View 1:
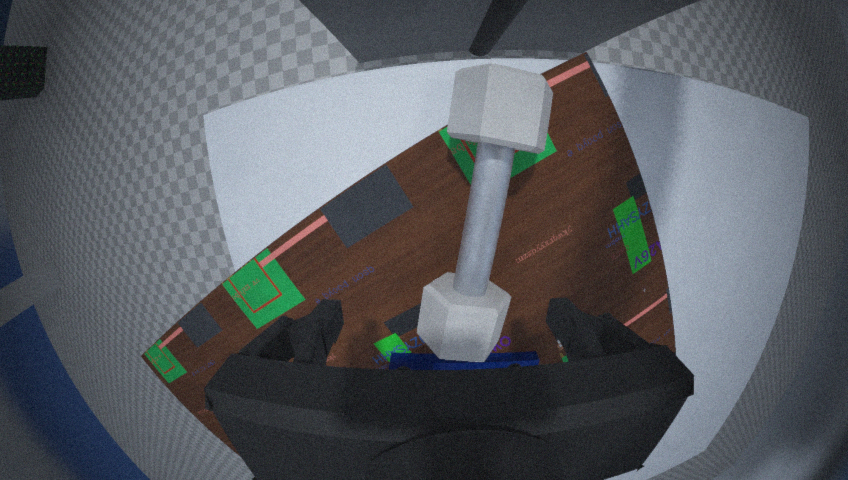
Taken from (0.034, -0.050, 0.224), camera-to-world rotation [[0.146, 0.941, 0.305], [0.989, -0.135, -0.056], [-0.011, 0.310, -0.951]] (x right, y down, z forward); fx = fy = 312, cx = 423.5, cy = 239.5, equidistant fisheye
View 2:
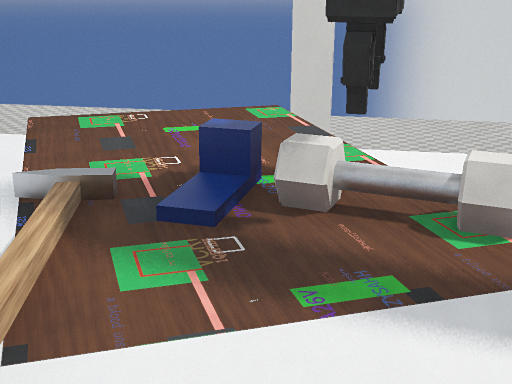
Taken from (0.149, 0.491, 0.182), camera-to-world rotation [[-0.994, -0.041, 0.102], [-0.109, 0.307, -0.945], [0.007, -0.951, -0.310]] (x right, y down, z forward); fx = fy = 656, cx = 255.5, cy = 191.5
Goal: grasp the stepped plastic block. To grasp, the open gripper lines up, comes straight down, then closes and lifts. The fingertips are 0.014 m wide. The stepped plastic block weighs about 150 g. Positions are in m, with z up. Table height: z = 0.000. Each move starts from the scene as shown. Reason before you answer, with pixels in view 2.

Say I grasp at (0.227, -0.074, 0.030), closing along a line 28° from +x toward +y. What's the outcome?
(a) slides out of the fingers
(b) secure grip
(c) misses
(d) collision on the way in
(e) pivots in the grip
Open fingertips: (178, 162) and (291, 151)
Their height above the table: 0.030 m
Way in: clear.
The fingers overlap it by 0.026 m from their tips.
They meet a corner or a slope.
That's too steep for friction to hold.
Answer: a

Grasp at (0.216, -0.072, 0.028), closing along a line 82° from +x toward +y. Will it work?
Open fingertips: (231, 176) and (263, 146)
Their height above the table: 0.028 m
Way in: clear.
The fingers overlap it by 0.028 m from their tips.
Width at the pads: 0.038 m
Once gripped, the pads press on it head-on.
Weight: about 150 g
Center of mass: (222, 168), 0.034 m horizontally from the middle of where it's gripped
The pads can hold that.
Answer: Yes.

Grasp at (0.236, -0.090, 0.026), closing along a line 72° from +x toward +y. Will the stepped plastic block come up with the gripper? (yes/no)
Open fingertips: (201, 170) and (253, 143)
Their height above the table: 0.026 m
Way in: clear.
The fingers overlap it by 0.029 m from their tips.
Width at the pads: 0.040 m
Once gripped, the pads press on it about 5° from head-on.
Weight: about 150 g
Center of mass: (222, 168), 0.025 m horizontally from the middle of where it's gripped
The pads can hold that.
Answer: yes

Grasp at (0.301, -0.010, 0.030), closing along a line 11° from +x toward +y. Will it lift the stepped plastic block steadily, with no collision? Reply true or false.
Open fingertips: (69, 174) and (202, 171)
Their height above the table: 0.030 m
Way in: clear.
Between the pads: nothing. They close 0.017 m short of it.
Answer: false

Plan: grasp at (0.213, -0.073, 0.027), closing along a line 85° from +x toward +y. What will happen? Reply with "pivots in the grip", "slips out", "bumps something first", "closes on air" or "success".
Open fingertips: (238, 177) and (263, 146)
Their height above the table: 0.027 m
Way in: clear.
The fingers overlap it by 0.028 m from their tips.
Width at the pads: 0.038 m
Once gripped, the pads press on it head-on.
Weight: about 150 g
Center of mass: (222, 168), 0.035 m horizontally from the middle of where it's gripped
The pads can hold that.
Answer: success
